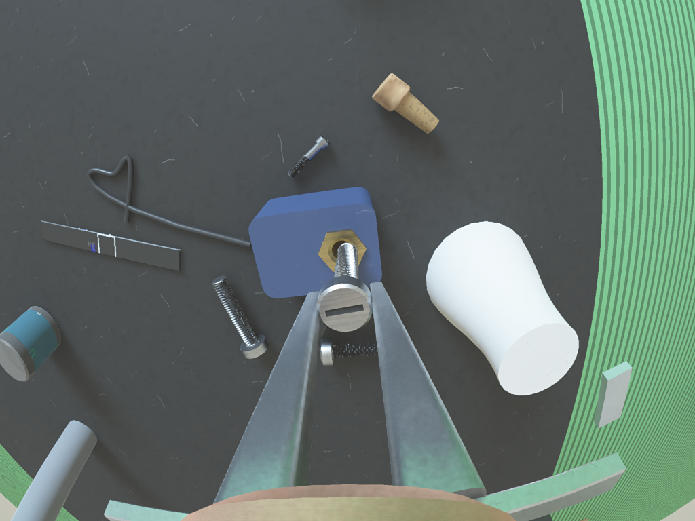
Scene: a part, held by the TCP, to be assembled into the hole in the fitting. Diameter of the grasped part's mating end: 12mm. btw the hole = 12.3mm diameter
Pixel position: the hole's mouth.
(342, 251)
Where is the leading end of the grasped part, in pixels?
(347, 251)
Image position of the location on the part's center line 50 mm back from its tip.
(345, 289)
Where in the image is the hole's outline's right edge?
(352, 251)
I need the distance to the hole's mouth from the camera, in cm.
21.0 cm
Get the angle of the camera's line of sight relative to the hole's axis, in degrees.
22°
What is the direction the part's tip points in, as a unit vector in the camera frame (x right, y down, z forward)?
[0.02, -0.37, 0.93]
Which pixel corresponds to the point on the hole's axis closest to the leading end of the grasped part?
(342, 252)
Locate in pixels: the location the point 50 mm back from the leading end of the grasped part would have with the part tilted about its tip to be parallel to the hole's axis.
(348, 293)
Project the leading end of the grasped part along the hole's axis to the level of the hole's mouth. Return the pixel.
(347, 251)
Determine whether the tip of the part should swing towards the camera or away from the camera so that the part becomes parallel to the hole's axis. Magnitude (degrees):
Towards, 2°
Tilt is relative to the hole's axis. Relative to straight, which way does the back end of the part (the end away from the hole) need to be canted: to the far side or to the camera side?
Far side
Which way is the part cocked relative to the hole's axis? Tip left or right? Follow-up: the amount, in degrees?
Right, 1°
